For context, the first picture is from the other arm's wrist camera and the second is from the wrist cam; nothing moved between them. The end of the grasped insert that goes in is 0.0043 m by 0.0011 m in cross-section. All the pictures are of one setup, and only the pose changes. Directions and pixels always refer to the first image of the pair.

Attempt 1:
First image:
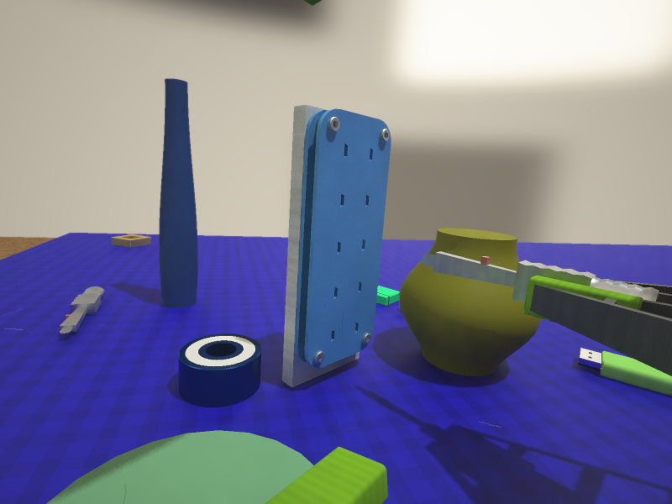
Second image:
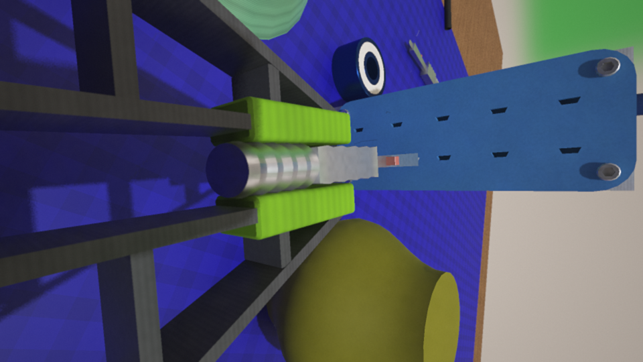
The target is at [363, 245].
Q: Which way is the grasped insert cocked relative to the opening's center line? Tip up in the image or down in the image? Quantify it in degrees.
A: 0 degrees
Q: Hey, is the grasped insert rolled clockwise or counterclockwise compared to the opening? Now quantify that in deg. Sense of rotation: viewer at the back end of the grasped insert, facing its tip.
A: 0 degrees
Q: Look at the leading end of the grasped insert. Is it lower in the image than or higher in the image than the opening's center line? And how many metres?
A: 0.0000 m
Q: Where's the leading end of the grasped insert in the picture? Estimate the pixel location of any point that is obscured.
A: [422, 258]
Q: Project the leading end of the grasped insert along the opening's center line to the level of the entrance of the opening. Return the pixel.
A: [363, 245]

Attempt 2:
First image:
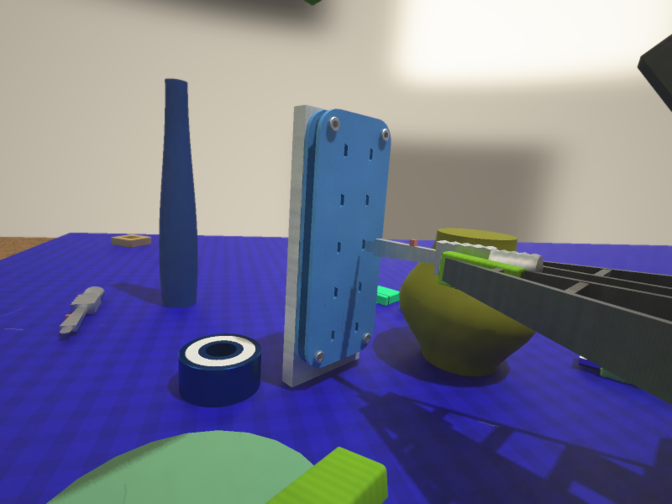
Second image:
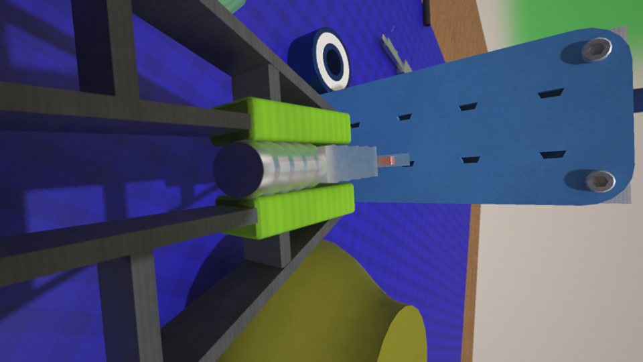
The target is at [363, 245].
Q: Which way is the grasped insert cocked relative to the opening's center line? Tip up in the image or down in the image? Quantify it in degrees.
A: Down, 3 degrees
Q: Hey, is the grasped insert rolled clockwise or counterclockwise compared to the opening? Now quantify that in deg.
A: 0 degrees
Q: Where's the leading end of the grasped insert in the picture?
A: [365, 245]
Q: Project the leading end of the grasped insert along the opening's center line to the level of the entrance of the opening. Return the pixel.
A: [361, 244]

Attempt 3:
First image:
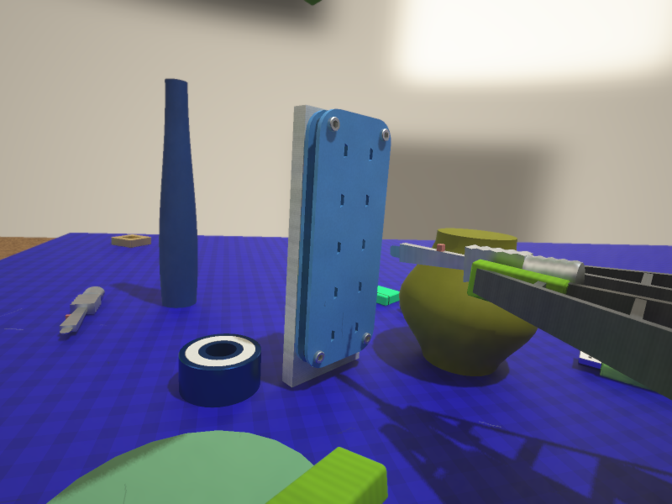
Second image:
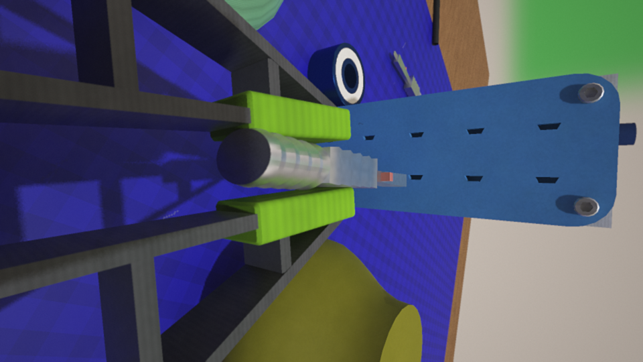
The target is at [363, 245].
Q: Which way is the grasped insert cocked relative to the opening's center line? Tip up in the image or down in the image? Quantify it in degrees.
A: Down, 3 degrees
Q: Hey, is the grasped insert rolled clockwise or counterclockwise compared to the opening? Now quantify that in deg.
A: Counterclockwise, 2 degrees
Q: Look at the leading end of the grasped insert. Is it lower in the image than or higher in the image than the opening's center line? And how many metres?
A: Higher, 0.0003 m
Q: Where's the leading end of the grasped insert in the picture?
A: [390, 250]
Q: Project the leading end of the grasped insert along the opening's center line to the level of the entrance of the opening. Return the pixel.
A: [365, 244]

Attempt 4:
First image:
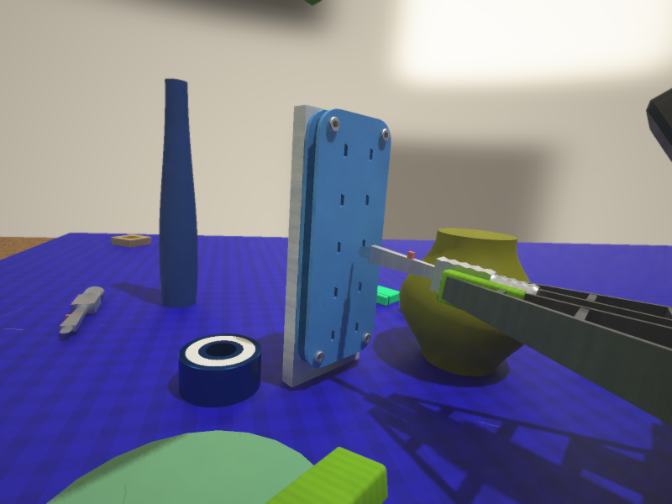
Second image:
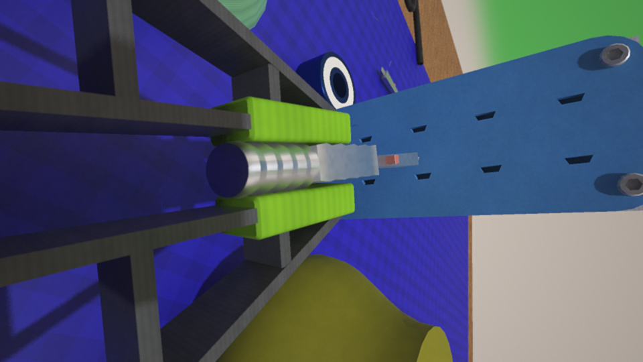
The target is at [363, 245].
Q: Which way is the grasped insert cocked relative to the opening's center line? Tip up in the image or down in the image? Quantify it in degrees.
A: Up, 3 degrees
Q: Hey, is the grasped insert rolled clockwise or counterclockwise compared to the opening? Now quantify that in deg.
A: Clockwise, 1 degree
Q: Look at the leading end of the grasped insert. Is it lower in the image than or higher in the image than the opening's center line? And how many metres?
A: Lower, 0.0024 m
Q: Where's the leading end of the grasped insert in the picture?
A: [359, 250]
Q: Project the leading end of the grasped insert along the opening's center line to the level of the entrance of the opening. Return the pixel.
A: [355, 249]

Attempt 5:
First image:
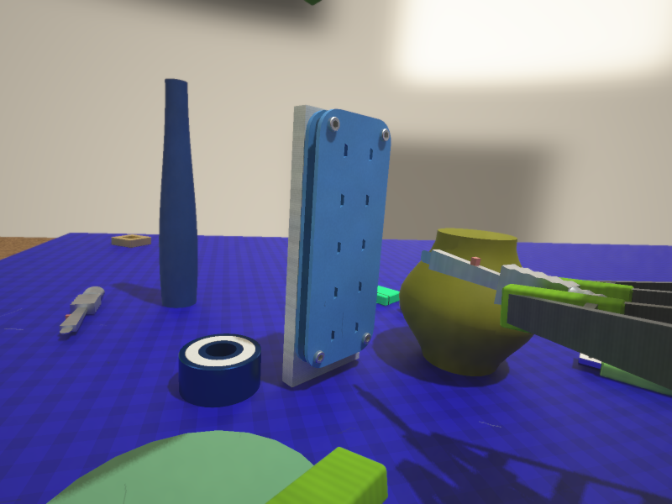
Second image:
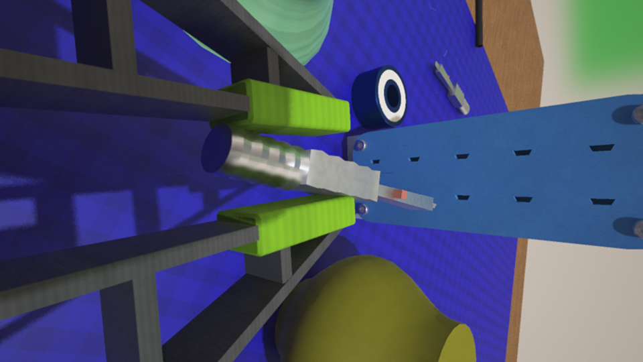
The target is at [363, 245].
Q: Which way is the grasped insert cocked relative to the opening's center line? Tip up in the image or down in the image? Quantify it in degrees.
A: Up, 5 degrees
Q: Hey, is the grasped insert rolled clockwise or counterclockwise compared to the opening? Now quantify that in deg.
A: 0 degrees
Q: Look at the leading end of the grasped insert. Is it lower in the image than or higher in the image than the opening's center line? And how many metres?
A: Higher, 0.0011 m
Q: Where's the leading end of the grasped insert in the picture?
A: [421, 255]
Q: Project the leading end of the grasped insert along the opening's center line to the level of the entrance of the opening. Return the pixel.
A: [364, 242]

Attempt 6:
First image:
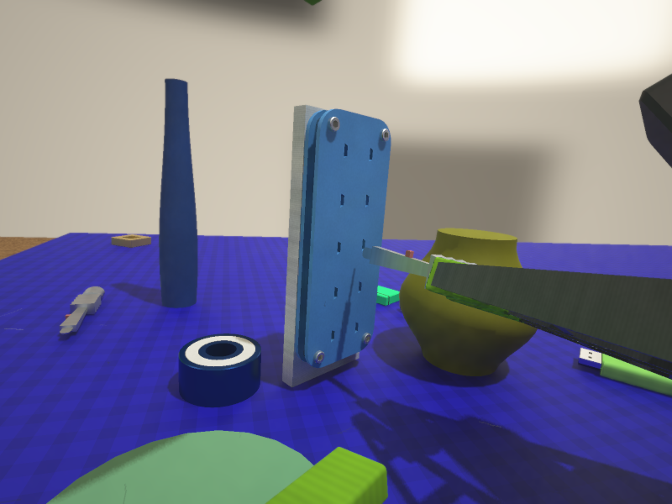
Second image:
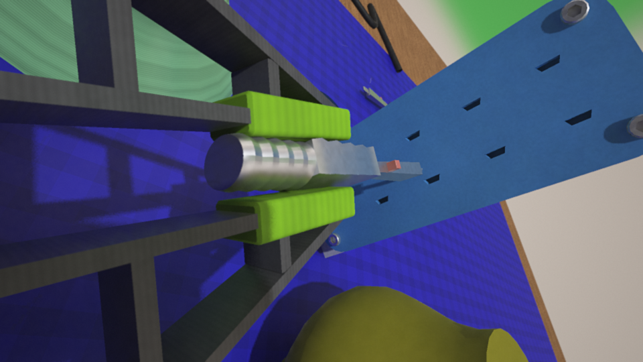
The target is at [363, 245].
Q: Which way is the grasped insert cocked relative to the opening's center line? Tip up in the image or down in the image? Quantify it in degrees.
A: Up, 2 degrees
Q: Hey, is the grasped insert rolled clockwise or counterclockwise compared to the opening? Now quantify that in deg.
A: Clockwise, 6 degrees
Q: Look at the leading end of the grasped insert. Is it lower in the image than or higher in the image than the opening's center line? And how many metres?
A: Lower, 0.0027 m
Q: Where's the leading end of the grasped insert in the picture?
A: [363, 251]
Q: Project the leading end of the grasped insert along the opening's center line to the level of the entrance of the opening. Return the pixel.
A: [357, 250]
